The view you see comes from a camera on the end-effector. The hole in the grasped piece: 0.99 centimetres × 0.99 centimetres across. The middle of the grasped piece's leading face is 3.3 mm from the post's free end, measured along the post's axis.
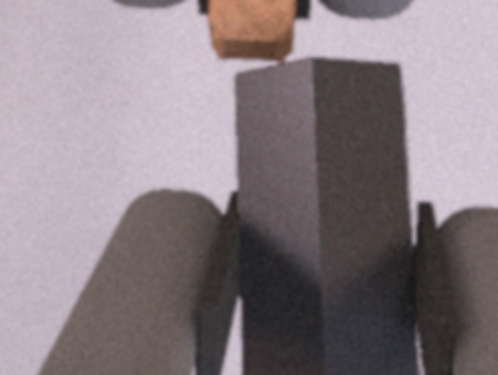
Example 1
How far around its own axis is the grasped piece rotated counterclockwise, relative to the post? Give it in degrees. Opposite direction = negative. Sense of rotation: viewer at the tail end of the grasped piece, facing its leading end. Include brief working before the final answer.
Across its leading end, its midline runs from (240, 83) to (402, 73)
Matched to the post, that would run from (240, 81) to (402, 75)
So it's rolled about 6° counterclockwise
Answer: 6

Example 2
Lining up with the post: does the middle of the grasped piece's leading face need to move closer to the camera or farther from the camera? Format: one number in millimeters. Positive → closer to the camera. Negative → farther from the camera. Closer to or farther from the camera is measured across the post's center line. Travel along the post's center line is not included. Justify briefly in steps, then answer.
Leading end at (321, 78), post at (250, 50)
Gap along the axis ≈ 3.3 mm
Pushed straight on, it lands at (322, 51)
Its miss has a component of 3.6 px closer to the camera
Scale that way ≈ 3.35 px/mm
Offset = 3.6 / 3.35 = 1.1 mm
Answer: -1.1

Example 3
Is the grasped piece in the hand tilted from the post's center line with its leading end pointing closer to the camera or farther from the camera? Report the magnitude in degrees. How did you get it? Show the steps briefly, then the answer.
If it were straight, the grasped piece would be seen about 69° from end-on
It's seen about 77° from end-on
Its tail end leans 77 - 69 = 8° farther from the camera, so its leading end points closer to the camera
Answer: closer, 8 deg

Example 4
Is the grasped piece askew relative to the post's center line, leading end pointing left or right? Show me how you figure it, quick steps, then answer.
Leading end at (321, 78)
30 mm back along its center line: (332, 354)
If it were straight, that would be at (306, 348)
The difference has a component of 27.5 px right
At about 9.56 px/mm, that's 27.5 / 9.56 = 2.9 mm
Its tail end leans asin(2.9 / 30) = 6° that way, so its leading end points left
Answer: left

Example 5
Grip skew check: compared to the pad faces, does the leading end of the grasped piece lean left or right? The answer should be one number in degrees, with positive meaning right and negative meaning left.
-5

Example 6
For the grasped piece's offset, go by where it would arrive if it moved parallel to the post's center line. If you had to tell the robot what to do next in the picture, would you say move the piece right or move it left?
I'd say move it left.

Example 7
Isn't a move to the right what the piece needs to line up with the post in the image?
No

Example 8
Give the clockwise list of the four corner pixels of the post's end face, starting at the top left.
(214, 35), (284, 38), (285, 64), (217, 61)

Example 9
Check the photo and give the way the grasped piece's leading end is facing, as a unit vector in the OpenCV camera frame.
[-0.03, -0.96, 0.29]

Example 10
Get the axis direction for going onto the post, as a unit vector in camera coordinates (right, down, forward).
[0.07, -0.91, 0.41]

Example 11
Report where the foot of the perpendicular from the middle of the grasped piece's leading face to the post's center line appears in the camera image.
(248, 77)
